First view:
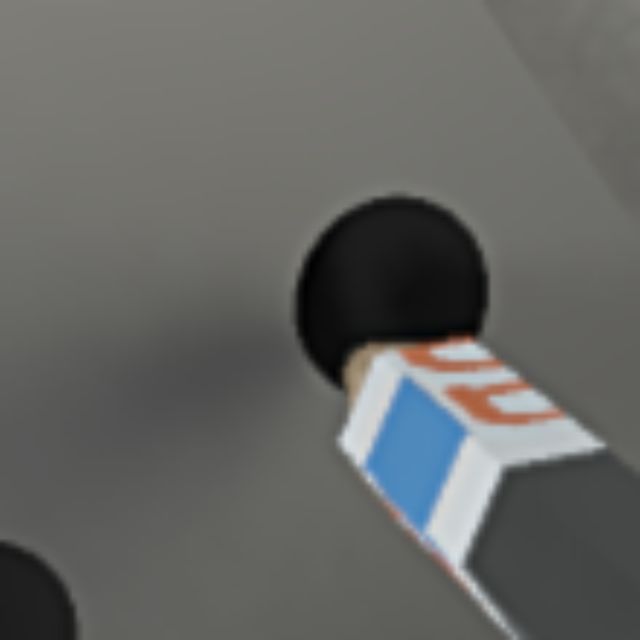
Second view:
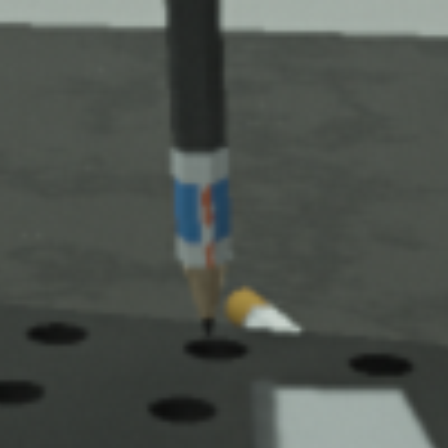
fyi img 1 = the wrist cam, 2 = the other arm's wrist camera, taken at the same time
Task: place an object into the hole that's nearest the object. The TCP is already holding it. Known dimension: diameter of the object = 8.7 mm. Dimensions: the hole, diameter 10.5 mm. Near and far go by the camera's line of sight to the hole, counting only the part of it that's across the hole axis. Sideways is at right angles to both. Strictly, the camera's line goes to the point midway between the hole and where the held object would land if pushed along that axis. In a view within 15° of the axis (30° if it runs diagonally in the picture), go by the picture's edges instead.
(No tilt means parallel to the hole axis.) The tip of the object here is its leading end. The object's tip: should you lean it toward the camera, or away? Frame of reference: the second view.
toward
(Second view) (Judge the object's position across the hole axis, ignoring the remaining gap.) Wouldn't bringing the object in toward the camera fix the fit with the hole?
No
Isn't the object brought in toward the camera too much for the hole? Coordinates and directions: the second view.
Yes
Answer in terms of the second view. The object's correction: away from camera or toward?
Away from the camera.
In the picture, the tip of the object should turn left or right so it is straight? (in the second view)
left
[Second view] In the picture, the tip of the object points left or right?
right
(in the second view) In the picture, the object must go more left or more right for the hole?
More right
